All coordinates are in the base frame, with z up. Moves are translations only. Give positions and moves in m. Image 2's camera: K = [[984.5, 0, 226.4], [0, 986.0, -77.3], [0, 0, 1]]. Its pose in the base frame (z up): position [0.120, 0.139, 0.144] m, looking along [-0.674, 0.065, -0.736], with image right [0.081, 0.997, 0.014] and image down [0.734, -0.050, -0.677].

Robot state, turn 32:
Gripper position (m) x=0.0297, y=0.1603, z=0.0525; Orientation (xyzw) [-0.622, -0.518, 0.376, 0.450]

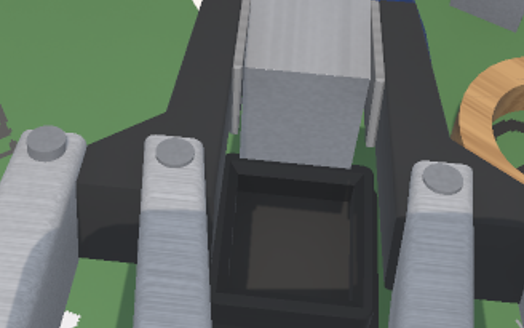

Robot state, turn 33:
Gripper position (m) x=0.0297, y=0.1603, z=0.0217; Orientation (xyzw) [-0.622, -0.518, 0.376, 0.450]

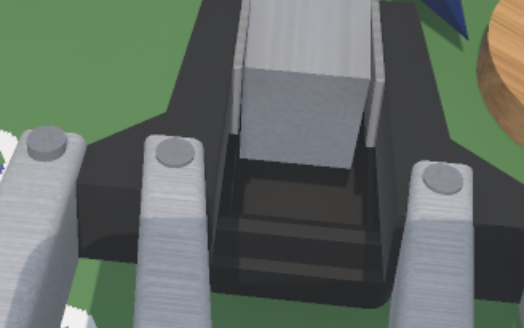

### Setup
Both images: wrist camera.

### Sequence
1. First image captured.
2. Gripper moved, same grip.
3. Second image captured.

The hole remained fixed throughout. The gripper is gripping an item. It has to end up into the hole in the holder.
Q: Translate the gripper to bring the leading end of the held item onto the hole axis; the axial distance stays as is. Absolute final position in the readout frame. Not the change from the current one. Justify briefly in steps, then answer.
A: Now at x=0.0297, y=0.1603, z=0.0217
Move by x=0.0024, y=0.0014, z=0.0000
x: 0.0297 + 0.0024 = 0.0321
y: 0.1603 + 0.0014 = 0.1617
z: 0.0217 + 0.0000 = 0.0217
Final answer: x=0.0321, y=0.1617, z=0.0217

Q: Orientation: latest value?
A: [-0.622, -0.518, 0.376, 0.450]

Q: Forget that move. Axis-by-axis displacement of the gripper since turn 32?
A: x=0.0000, y=0.0000, z=-0.0308
